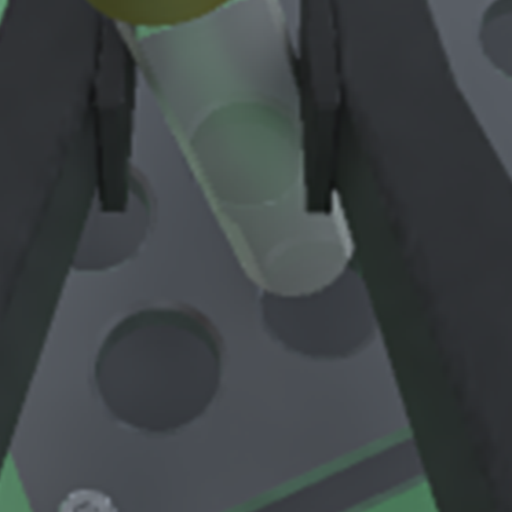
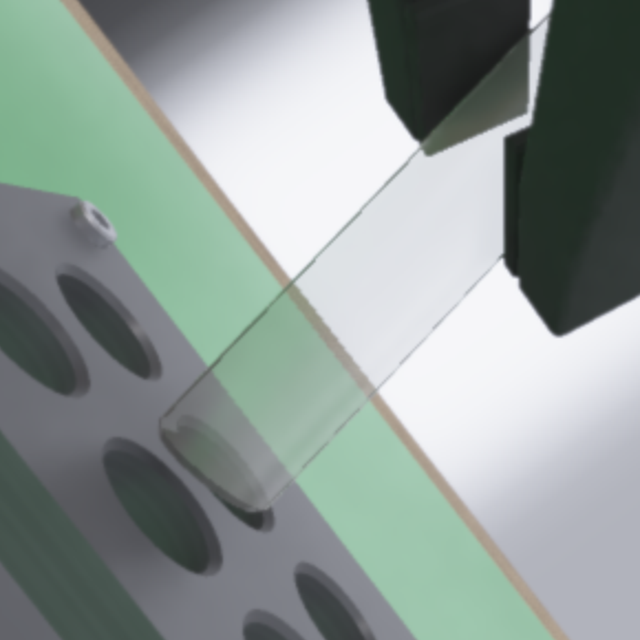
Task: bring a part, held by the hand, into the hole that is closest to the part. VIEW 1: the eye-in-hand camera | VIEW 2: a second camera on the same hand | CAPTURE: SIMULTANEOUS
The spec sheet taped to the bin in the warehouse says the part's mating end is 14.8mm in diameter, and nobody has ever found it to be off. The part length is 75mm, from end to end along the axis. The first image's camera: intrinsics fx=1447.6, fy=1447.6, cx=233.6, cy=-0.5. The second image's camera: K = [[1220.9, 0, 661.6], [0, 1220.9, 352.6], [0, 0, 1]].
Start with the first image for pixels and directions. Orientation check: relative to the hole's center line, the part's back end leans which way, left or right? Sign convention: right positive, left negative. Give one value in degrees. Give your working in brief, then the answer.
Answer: Tip at (296,242)
50 mm back along its center line: (214,48)
If it were straight, that would be at (322,39)
The difference has a component of 105.3 px left
At about 10.26 px/mm, that's 105.3 / 10.26 = 10.3 mm
Its back end leans asin(10.3 / 50) = 12° that way, so its tip points right
Answer: -12

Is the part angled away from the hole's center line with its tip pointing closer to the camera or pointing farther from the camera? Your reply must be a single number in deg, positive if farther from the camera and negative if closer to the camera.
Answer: 3

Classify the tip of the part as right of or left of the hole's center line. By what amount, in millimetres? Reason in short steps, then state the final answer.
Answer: Tip at (296,242), hole at (321,294)
Gap along the axis ≈ 3.7 mm
Pushed straight in, it lands at (294,254)
Its miss has a component of 32.5 px left
Scale that way ≈ 7.87 px/mm
Offset = 32.5 / 7.87 = 4.1 mm
Answer: left, 4.1 mm

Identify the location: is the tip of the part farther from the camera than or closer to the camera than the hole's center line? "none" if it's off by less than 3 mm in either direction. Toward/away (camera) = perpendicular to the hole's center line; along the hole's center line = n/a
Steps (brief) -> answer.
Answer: The first image: tip at (296,242), hole at (321,294)
The second image: tip at (208,470), hole at (164,506)
Let g be the gap along the axis, d the offset away from the first image's camera, and s the offset to the right in the first image
s ≈ -4.1 mm
In the first image it looks 5.7 mm out along the axis: 0.36 g + 0.93 d + 0.03 s = 5.7
In the second image it looks 5.6 mm out along the axis: 0.94 g + 0.27 d - 0.21 s = 5.6
Solving: g = 3.6 mm, d = 4.8 mm
Answer: farther
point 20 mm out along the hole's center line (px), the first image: (332,231)
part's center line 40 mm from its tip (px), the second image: (465,198)
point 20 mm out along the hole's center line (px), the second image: (325,390)
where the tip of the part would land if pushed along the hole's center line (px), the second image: (180,490)
